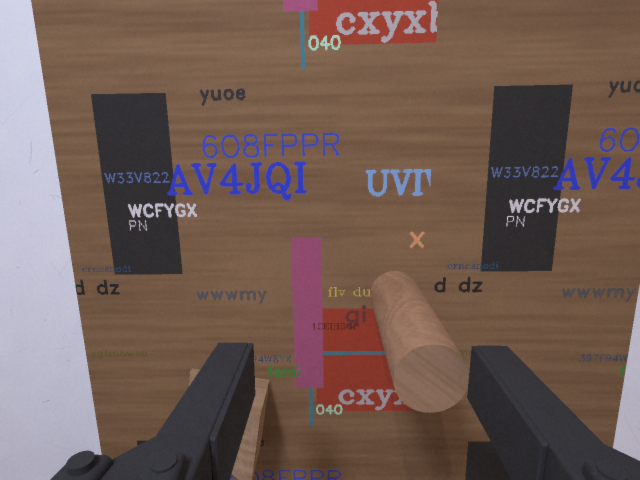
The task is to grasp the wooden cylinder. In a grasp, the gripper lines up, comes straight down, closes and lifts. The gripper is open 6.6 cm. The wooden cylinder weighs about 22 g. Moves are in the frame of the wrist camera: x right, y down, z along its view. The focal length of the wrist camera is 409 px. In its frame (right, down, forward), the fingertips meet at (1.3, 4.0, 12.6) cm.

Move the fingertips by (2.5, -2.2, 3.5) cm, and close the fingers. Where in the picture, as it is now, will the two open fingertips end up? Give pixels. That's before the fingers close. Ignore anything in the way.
(331, 284) and (500, 286)

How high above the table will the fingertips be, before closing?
4.3 cm

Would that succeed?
No.
